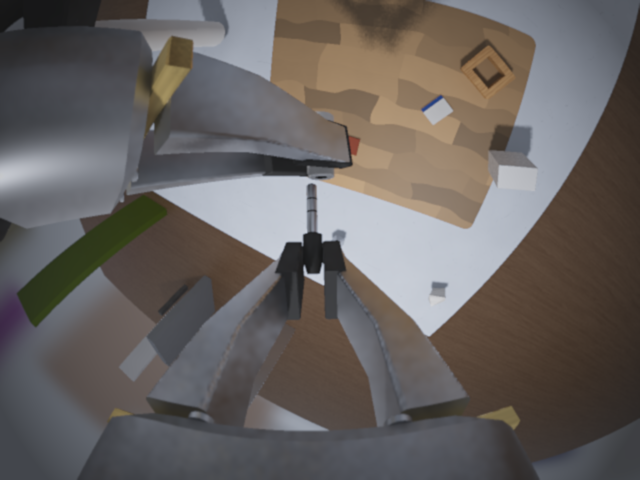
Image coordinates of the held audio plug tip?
x=311, y=184
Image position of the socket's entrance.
x=321, y=177
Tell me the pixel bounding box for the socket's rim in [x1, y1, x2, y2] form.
[315, 175, 327, 178]
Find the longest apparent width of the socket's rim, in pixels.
12 px
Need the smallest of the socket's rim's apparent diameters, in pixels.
3 px
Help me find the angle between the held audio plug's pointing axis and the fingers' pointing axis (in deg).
60°
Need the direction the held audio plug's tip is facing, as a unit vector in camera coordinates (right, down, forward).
[-0.03, -0.99, 0.17]
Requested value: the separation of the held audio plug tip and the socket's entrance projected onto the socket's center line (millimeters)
3.4 mm
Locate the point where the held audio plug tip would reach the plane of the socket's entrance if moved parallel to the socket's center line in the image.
x=311, y=179
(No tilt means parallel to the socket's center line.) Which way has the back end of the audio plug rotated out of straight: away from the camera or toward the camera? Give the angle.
Toward the camera, 10°
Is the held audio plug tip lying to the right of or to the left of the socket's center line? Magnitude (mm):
left, 5.8 mm
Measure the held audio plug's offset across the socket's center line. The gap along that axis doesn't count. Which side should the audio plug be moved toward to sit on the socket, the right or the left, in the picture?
right
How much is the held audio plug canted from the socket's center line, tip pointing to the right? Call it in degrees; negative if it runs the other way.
1
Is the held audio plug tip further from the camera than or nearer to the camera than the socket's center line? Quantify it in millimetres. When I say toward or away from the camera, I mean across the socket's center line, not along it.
Unclear from this view: somewhere between 3.0 mm nearer and 7.0 mm further. I'd look again from closer, or from another side.
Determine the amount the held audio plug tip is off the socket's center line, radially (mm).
6.6 mm
